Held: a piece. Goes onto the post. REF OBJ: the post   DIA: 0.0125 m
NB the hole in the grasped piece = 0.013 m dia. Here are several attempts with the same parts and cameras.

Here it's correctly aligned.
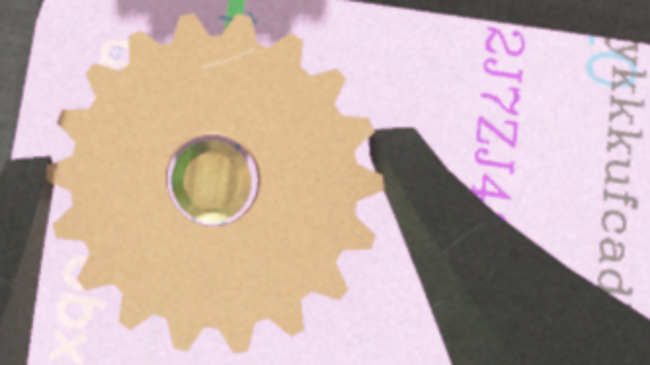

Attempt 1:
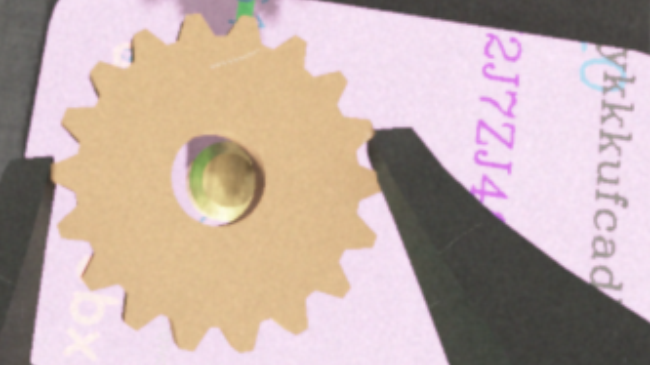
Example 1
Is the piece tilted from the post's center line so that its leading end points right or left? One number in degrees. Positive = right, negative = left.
-4
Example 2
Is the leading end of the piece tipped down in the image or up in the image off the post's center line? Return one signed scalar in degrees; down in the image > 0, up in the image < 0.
0
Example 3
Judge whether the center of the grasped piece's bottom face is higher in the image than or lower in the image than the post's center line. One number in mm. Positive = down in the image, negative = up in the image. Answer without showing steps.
+0.3
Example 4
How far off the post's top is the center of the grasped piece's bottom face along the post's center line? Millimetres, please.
Can't tell exactly from nearly end-on: probably 9 to 27 mm. A look from the side would settle it.

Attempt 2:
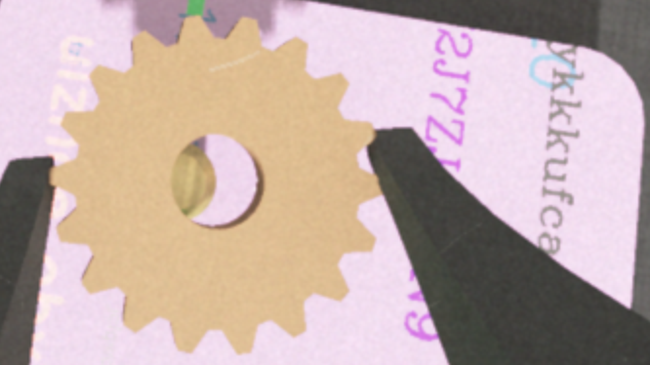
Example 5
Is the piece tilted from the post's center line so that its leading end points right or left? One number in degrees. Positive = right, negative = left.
+1
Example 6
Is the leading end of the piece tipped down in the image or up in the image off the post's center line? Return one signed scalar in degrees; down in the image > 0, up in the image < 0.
-2
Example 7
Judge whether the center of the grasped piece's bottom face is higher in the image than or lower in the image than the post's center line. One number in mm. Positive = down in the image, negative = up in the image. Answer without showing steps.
-0.4
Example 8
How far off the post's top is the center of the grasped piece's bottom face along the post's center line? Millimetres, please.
Can't tell exactly from nearly end-on: probably 6 to 23 mm. A look from the side would settle it.

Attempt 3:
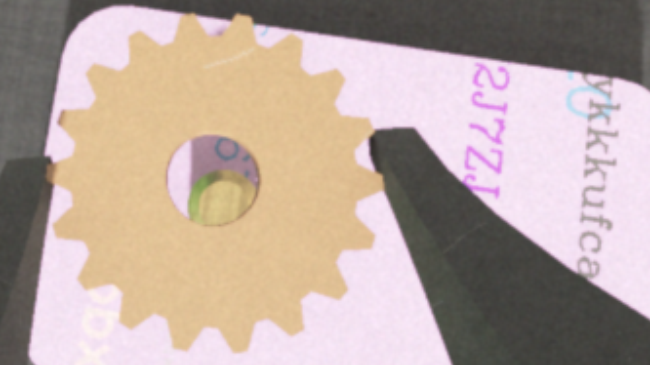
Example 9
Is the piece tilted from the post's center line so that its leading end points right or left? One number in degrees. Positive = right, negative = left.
0
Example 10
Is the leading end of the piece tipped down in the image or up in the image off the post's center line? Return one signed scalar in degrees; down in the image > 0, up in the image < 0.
0
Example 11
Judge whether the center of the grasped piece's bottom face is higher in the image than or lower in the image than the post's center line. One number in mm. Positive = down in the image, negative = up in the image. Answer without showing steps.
-3.8
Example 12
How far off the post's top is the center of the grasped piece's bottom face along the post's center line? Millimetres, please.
Can't tell exactly from nearly end-on: probably 23 to 41 mm. A look from the side would settle it.
